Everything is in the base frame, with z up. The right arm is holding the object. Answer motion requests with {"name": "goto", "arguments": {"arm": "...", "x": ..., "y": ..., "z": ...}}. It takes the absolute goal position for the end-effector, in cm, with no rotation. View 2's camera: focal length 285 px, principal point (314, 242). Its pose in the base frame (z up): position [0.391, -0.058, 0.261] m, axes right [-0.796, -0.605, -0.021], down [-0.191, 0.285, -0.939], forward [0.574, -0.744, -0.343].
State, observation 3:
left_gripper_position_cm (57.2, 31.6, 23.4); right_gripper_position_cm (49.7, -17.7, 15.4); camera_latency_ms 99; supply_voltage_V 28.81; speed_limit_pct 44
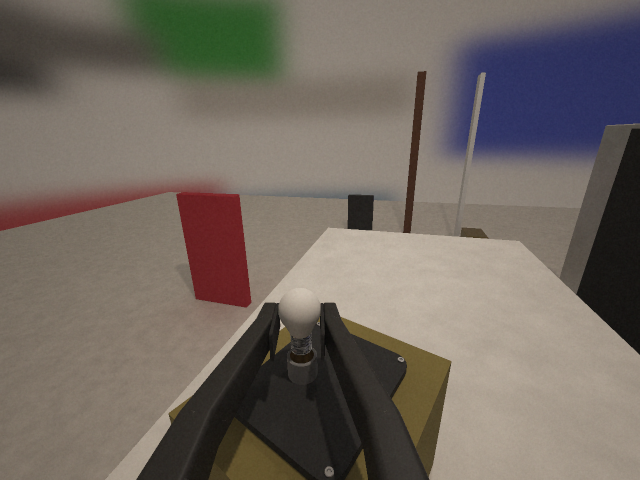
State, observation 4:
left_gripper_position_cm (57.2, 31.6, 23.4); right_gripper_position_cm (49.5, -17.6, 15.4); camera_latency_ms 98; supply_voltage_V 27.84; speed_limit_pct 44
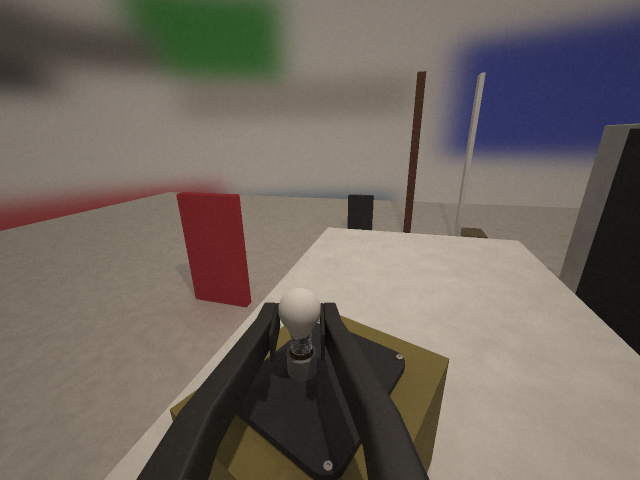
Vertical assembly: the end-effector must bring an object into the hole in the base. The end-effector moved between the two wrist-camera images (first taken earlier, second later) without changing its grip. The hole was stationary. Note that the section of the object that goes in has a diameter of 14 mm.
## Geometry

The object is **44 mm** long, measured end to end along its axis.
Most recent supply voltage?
27.84 V

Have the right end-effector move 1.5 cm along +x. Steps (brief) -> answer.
Now at (49.5, -17.6, 15.4)
Move by (1.5, 0.0, 0.0)
x: 49.5 + 1.5 = 51.0
y: -17.6 + 0.0 = -17.6
z: 15.4 + 0.0 = 15.4
=> {"name": "goto", "arguments": {"arm": "right", "x": 51.0, "y": -17.6, "z": 15.4}}

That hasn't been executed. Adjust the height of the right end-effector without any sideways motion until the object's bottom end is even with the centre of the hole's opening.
{"name": "goto", "arguments": {"arm": "right", "x": 49.5, "y": -17.6, "z": 15.4}}

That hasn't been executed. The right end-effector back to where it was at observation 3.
{"name": "goto", "arguments": {"arm": "right", "x": 49.7, "y": -17.7, "z": 15.4}}
